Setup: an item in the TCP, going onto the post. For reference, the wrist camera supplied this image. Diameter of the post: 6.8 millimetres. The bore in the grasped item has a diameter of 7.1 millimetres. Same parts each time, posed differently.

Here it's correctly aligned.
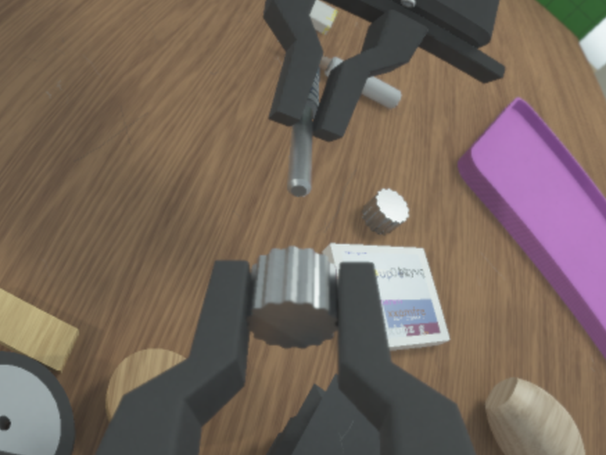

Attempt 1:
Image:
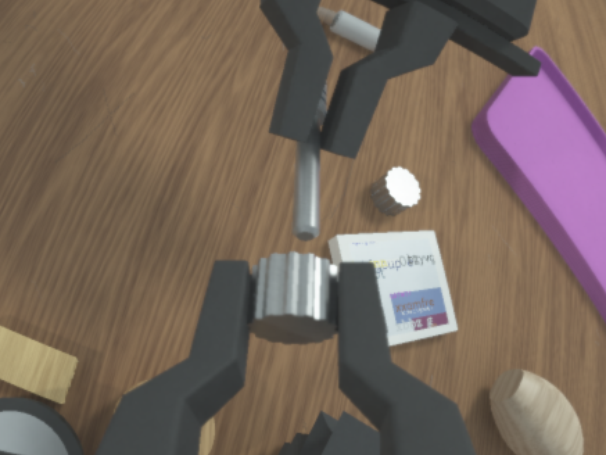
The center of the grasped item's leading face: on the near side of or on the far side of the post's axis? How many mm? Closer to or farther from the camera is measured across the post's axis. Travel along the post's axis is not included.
far side, 0.1 mm

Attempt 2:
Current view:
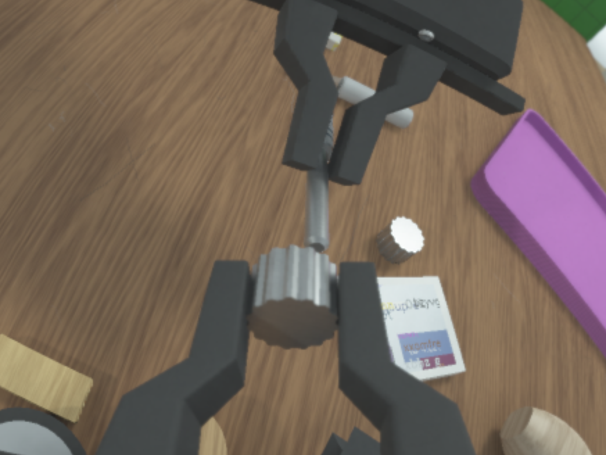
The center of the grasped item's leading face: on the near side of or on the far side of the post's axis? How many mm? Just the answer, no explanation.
near side, 6.9 mm

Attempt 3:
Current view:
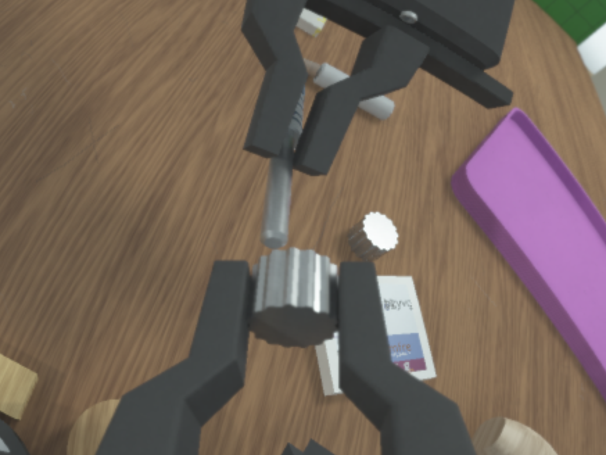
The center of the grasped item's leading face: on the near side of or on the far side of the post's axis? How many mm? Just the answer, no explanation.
far side, 2.4 mm

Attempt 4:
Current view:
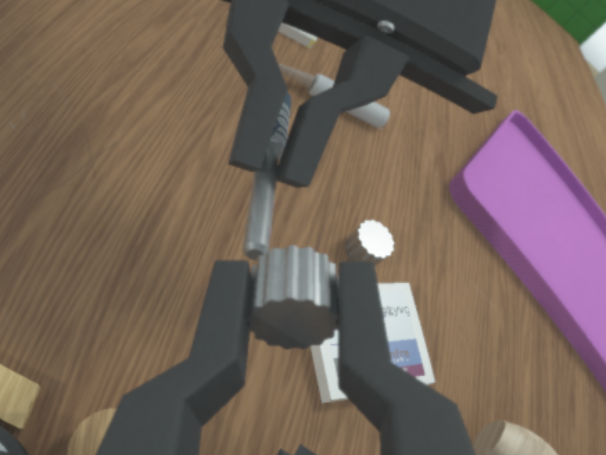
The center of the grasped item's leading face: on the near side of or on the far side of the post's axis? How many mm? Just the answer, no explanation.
near side, 2.4 mm

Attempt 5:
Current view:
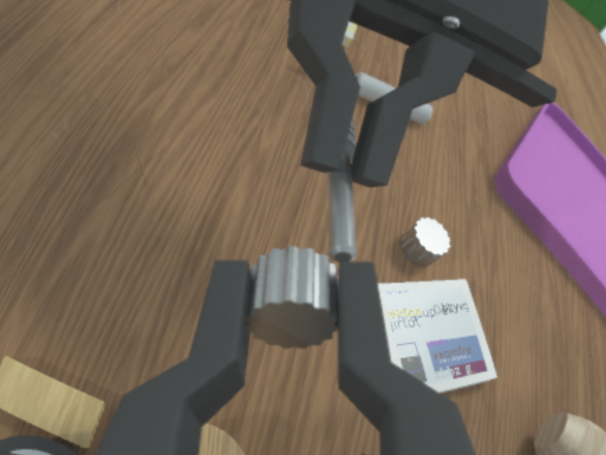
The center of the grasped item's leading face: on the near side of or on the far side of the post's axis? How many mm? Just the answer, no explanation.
far side, 0.3 mm
